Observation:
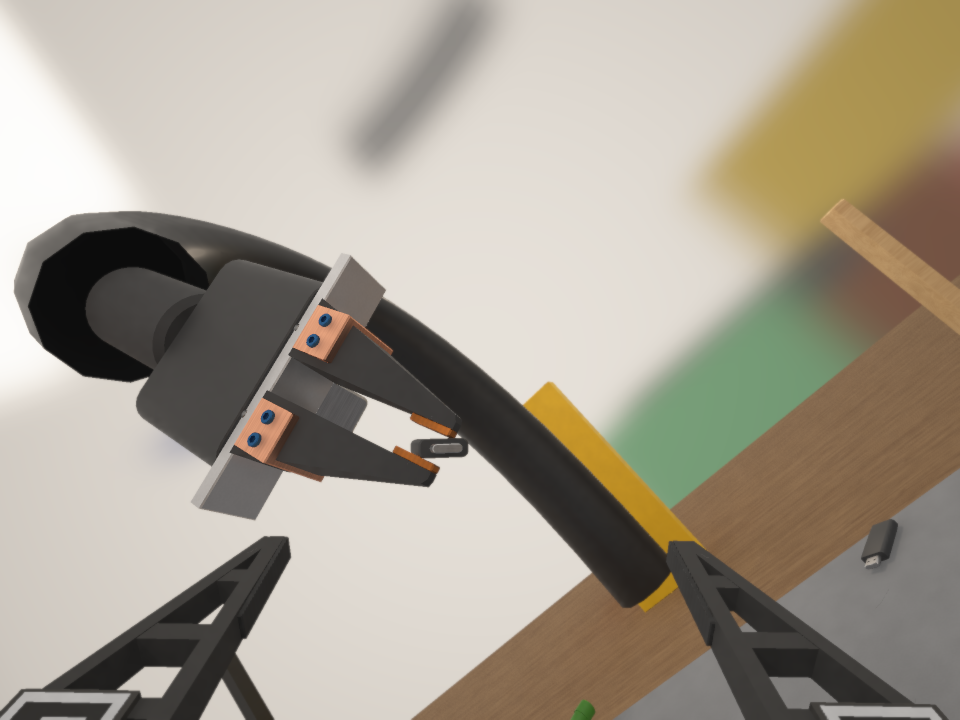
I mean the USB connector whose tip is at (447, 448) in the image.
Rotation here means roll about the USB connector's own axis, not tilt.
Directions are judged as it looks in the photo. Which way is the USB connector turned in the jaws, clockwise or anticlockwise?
anticlockwise
